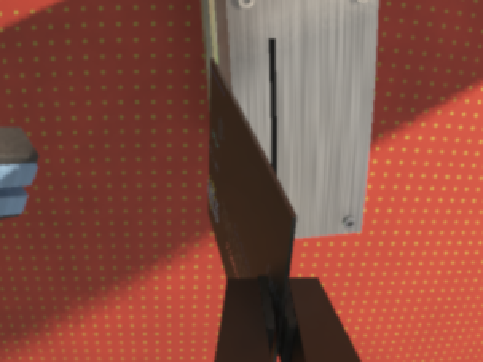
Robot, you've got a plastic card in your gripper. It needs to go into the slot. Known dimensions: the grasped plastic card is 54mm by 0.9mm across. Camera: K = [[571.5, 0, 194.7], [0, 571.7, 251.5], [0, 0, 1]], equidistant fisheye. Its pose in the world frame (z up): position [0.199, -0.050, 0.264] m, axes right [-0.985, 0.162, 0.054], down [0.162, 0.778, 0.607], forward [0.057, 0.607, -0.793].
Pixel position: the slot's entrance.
(273, 120)
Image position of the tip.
(210, 139)
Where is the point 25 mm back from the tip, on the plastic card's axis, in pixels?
(224, 178)
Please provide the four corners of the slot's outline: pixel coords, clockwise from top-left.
(268, 39), (275, 38), (277, 193), (271, 193)
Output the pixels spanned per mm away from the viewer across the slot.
2.8
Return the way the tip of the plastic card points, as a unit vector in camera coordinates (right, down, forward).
[-0.13, -0.60, 0.79]
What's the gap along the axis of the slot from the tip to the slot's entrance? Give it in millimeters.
2 mm
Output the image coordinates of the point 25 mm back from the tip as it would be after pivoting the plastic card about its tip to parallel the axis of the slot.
(217, 179)
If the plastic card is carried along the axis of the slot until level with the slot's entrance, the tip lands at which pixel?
(209, 136)
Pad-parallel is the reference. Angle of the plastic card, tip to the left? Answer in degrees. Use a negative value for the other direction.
6.9
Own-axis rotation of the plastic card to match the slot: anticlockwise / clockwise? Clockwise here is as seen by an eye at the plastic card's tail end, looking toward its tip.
anticlockwise
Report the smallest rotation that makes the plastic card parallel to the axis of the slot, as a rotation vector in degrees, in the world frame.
[0, 5, 0]
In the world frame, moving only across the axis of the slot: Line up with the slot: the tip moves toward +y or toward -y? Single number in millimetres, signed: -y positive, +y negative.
2
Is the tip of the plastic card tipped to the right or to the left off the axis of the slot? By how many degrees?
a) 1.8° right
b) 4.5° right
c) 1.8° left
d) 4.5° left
d
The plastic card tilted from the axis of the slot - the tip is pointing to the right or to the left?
left
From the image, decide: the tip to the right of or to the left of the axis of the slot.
left
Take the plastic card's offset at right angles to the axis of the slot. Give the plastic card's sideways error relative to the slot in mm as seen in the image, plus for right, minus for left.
-21 mm
